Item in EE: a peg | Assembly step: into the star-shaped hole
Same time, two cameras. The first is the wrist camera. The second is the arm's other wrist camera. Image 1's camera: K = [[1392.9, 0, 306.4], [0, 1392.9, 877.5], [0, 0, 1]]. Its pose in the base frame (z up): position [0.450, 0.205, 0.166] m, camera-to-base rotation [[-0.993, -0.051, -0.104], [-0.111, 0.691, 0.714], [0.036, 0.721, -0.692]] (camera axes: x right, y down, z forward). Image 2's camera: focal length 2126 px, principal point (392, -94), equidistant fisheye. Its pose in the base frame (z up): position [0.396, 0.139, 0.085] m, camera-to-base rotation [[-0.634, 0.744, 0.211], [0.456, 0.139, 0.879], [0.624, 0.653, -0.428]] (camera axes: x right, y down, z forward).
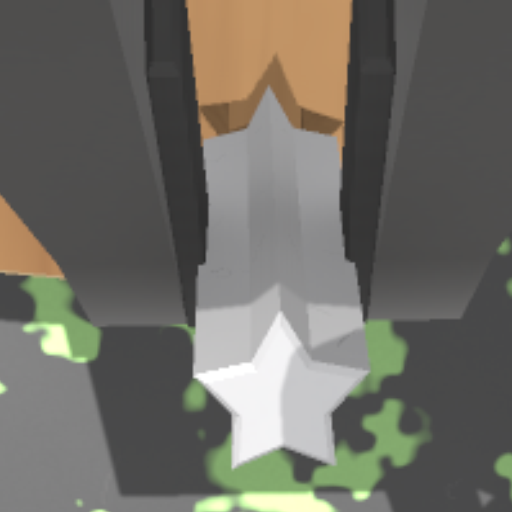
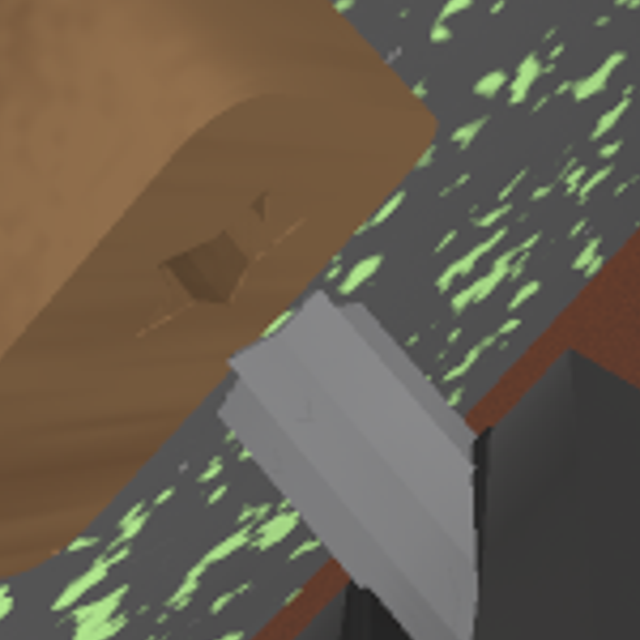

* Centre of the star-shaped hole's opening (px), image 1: (268, 140)
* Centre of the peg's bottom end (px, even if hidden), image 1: (270, 159)
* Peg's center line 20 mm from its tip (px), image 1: (275, 261)
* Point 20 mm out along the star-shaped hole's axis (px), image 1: (273, 235)
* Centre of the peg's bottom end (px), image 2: (280, 344)
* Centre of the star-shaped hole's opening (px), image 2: (220, 263)
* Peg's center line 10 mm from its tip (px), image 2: (389, 472)
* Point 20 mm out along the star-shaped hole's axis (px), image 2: (435, 518)
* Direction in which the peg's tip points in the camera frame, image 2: [-0.62, -0.65, 0.43]
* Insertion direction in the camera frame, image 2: [-0.62, -0.65, 0.43]
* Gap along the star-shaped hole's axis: 6 mm
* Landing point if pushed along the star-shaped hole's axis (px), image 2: (214, 263)
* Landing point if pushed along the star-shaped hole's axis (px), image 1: (269, 131)
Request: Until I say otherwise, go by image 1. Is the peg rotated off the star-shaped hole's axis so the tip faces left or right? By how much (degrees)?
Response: 0 degrees
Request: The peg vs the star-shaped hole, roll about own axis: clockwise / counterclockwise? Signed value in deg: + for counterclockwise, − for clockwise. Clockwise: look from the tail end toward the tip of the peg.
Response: 7
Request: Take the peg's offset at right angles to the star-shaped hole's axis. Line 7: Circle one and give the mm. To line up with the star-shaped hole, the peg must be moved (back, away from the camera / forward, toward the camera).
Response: Back, away from the camera, 1 mm
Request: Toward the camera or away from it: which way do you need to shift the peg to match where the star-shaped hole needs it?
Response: Away
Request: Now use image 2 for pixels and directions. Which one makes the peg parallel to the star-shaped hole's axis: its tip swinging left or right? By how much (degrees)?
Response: 0 degrees
